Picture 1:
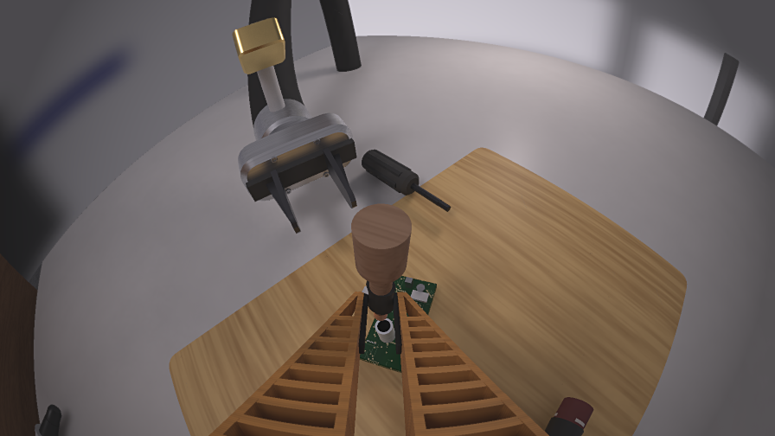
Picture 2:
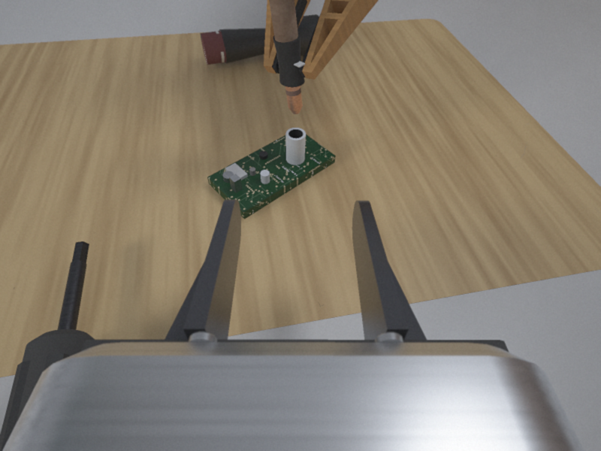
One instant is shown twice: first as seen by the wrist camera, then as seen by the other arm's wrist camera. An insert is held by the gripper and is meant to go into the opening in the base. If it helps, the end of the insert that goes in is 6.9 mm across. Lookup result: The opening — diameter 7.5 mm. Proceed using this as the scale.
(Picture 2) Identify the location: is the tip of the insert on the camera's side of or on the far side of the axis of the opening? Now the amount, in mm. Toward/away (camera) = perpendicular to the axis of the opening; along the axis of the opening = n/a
Camera's side, 0.1 mm
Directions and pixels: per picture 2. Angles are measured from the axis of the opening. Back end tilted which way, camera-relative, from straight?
Away from the camera.
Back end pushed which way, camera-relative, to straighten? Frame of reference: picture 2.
Toward the camera.
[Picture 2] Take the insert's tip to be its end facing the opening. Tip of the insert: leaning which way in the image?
Right
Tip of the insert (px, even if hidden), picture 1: (380, 317)
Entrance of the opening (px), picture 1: (383, 326)
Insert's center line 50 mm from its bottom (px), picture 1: (381, 264)
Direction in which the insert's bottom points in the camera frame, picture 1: [-0.02, 0.69, 0.73]
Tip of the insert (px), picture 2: (296, 112)
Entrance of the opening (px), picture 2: (295, 133)
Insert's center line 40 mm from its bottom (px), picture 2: (284, 21)
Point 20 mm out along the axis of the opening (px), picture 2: (296, 98)
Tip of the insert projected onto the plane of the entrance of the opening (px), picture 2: (295, 133)
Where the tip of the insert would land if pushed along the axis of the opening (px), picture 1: (383, 325)
